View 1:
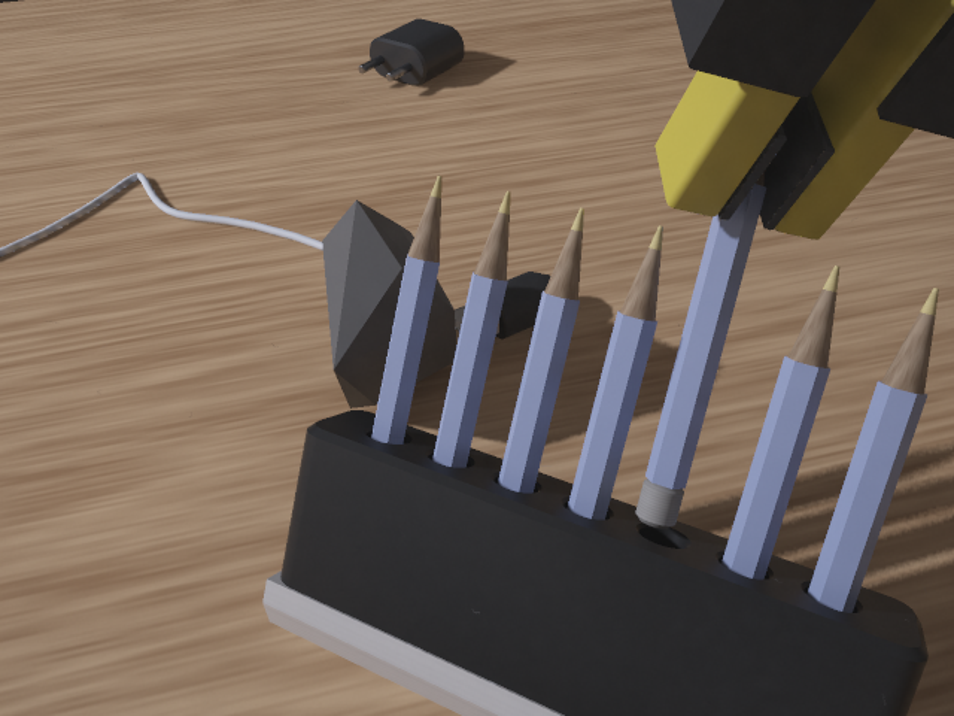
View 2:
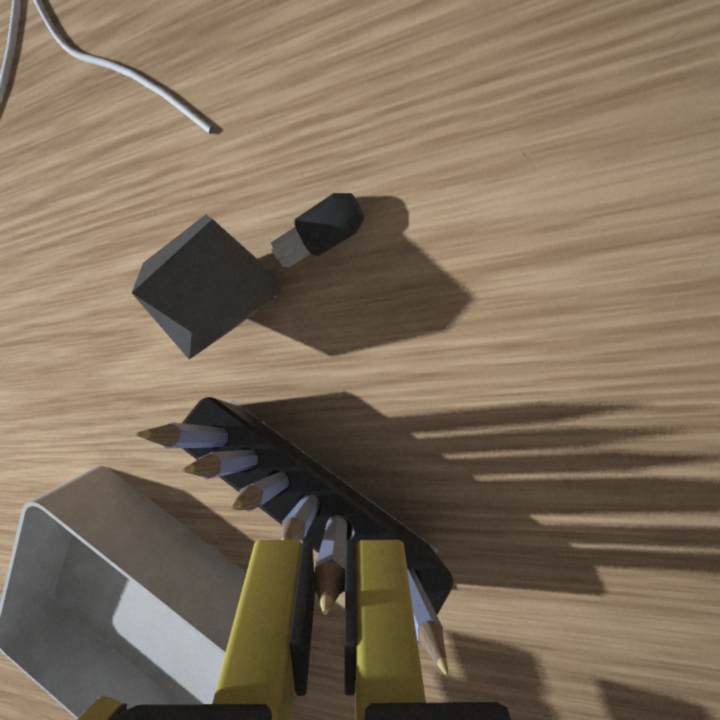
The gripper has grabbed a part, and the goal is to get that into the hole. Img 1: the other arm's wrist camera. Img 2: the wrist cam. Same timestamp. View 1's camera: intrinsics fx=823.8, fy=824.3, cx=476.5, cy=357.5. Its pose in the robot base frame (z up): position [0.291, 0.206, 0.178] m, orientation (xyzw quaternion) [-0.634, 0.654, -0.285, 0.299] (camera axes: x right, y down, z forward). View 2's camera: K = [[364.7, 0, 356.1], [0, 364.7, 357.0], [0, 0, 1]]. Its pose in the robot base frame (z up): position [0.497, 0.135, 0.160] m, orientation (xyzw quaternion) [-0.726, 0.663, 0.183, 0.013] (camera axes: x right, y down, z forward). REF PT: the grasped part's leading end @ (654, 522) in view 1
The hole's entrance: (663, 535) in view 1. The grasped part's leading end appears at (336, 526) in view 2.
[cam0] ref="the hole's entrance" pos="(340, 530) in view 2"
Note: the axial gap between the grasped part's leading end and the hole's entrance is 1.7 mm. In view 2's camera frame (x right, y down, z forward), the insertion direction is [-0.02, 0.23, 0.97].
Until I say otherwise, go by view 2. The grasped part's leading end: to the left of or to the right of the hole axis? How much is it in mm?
left, 1.5 mm
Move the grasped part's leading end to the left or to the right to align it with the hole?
right
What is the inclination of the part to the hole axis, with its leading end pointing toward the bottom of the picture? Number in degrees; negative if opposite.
3
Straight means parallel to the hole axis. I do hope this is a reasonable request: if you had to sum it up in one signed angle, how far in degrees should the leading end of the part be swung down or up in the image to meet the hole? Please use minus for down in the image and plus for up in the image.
+3°
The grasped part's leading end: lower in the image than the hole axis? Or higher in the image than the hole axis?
higher
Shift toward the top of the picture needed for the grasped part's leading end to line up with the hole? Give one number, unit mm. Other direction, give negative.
-2.1
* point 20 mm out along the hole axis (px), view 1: (689, 442)
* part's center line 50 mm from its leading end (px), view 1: (718, 281)
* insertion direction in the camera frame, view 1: [-0.21, 0.95, 0.21]
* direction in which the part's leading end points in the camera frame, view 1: [-0.21, 0.96, 0.17]
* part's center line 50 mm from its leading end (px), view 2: (332, 557)
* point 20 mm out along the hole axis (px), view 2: (339, 544)
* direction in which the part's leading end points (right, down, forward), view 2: [-0.03, 0.27, 0.96]
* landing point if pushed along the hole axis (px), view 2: (336, 525)
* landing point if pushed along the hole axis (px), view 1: (652, 529)
